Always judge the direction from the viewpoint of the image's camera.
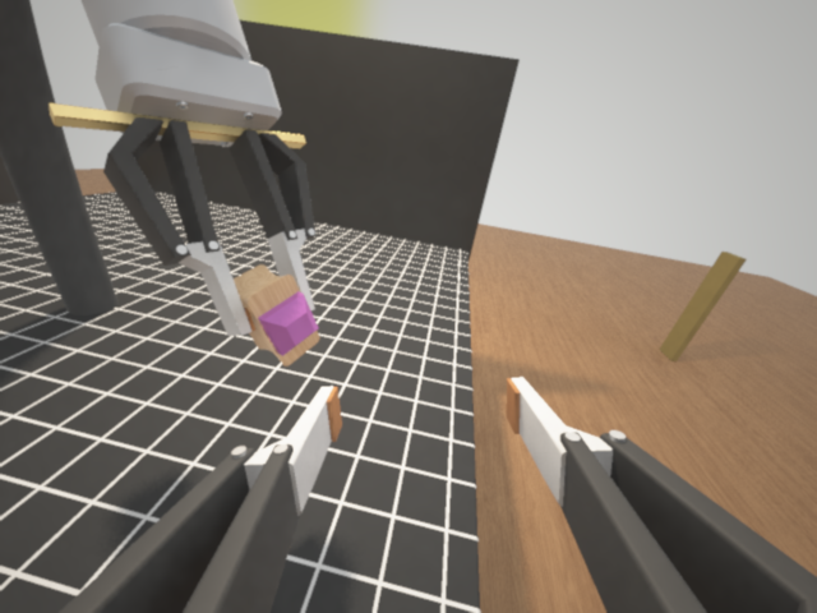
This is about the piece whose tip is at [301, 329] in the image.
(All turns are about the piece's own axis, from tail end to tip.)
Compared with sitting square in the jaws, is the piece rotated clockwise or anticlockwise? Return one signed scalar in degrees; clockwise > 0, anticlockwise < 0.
-17

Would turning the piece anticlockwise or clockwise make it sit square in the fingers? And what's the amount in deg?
Clockwise, 17 degrees

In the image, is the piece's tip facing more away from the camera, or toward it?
Toward
